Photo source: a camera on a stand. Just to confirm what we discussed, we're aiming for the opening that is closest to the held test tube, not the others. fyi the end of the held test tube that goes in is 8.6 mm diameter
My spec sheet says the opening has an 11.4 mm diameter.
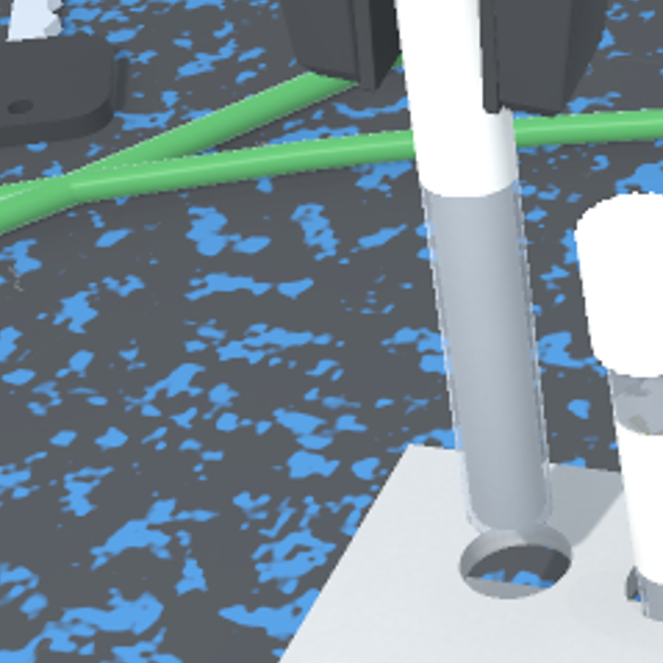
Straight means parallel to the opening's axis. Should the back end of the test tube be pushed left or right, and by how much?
Left, 3°

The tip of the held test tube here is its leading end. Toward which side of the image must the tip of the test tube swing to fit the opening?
Right

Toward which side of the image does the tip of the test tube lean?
Left

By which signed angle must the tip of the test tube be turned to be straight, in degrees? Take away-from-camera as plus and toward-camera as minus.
+4°

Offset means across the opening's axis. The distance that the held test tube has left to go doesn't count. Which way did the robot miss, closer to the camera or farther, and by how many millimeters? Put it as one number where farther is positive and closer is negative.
-0.9 mm

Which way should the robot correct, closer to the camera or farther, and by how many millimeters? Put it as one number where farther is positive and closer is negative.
+0.9 mm
